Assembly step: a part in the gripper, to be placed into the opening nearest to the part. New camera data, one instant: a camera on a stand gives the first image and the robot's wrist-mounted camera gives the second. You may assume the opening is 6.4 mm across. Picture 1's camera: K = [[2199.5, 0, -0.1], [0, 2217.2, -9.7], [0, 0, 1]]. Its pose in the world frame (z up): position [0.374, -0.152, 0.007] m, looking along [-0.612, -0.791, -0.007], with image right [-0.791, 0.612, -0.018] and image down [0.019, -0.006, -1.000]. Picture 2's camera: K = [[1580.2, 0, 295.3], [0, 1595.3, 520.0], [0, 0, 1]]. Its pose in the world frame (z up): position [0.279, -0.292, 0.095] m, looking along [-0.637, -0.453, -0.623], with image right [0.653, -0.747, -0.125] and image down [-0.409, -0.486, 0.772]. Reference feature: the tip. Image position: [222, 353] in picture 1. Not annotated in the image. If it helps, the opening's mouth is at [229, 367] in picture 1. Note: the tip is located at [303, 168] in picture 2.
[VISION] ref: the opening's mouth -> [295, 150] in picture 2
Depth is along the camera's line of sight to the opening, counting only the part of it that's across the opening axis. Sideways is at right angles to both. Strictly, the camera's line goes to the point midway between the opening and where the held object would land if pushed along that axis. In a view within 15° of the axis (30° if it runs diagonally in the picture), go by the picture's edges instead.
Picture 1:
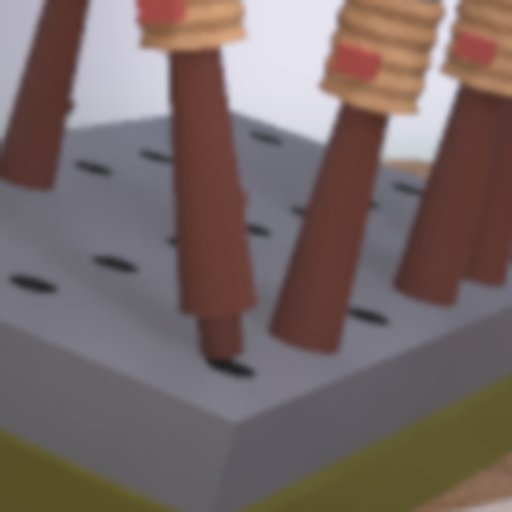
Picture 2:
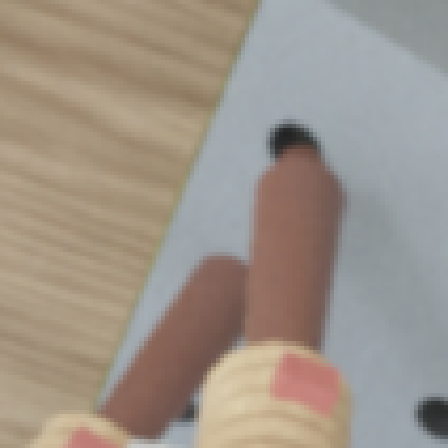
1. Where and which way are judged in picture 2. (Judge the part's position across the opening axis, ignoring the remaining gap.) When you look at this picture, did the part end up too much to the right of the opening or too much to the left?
right
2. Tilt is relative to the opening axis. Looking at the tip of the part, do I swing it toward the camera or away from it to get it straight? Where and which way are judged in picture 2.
Toward
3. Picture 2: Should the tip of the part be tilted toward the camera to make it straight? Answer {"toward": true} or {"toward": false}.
{"toward": true}
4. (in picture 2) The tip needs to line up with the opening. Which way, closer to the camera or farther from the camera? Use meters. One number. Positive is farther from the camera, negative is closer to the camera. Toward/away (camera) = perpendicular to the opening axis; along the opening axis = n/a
0.000
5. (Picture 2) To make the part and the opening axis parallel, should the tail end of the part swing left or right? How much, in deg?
16° left
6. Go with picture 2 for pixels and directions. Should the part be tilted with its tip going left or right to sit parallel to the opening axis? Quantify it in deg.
16° right
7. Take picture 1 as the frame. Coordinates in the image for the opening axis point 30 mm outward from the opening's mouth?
[291, 135]
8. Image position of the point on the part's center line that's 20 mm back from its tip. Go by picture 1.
[207, 195]
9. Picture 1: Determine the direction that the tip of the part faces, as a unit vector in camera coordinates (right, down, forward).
[0.10, 0.99, 0.11]
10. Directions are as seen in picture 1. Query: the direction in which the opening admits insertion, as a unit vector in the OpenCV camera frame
[-0.23, 0.96, 0.16]
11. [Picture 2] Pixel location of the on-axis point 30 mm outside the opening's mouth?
[172, 307]
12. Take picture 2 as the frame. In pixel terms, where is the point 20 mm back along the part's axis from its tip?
[291, 278]
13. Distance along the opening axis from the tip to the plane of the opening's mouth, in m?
0.001 m
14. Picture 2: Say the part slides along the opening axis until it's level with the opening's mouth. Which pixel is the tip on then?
[306, 163]
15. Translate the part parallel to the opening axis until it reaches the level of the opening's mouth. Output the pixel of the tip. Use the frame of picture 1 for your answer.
[220, 361]
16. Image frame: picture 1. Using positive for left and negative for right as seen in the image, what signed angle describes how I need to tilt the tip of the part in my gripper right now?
20°
